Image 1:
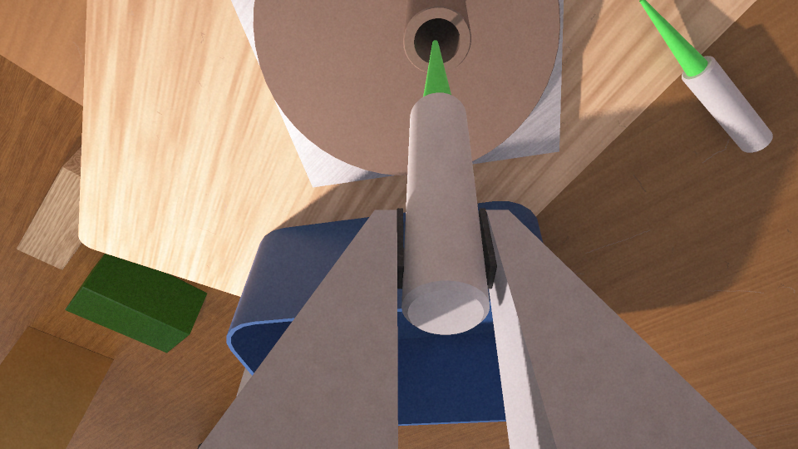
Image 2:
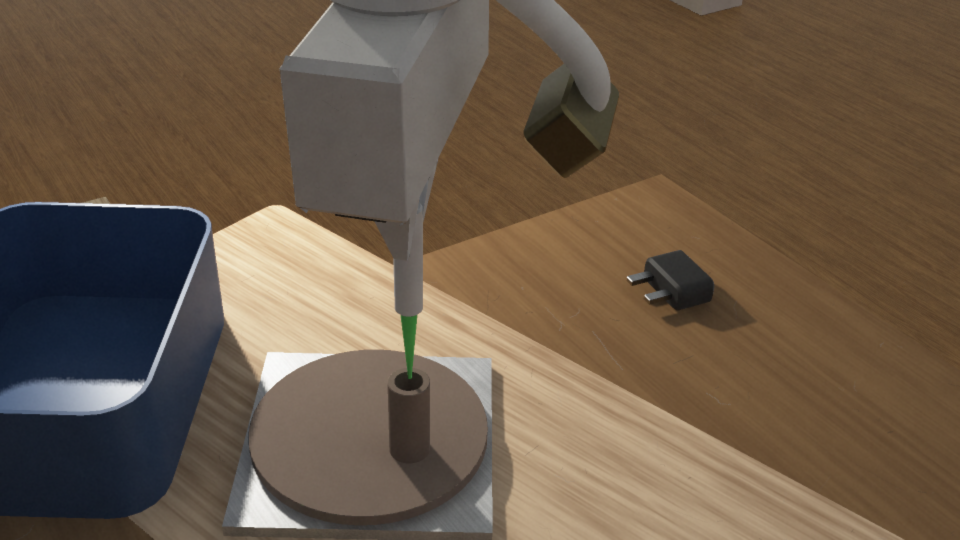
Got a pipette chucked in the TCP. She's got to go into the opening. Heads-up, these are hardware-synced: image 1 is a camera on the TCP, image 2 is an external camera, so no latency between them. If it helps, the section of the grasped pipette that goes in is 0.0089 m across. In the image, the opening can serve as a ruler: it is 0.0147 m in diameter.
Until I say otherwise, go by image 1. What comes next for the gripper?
It's lined up and straight, so push it straight in.
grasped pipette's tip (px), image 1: (435, 42)
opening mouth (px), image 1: (437, 42)
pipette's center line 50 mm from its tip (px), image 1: (438, 130)
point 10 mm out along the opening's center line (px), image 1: (437, 55)
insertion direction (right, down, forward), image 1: [0.05, -0.70, 0.72]
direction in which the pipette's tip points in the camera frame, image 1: [0.05, -0.70, 0.71]
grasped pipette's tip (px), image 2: (409, 377)
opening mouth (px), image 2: (408, 381)
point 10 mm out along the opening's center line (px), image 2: (408, 366)
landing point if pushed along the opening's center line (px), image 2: (409, 380)
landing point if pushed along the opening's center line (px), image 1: (435, 40)

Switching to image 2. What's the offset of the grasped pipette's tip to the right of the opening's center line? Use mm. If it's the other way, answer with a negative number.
0.6

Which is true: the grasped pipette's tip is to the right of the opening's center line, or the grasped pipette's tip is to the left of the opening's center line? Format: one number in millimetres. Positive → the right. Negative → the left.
0.6
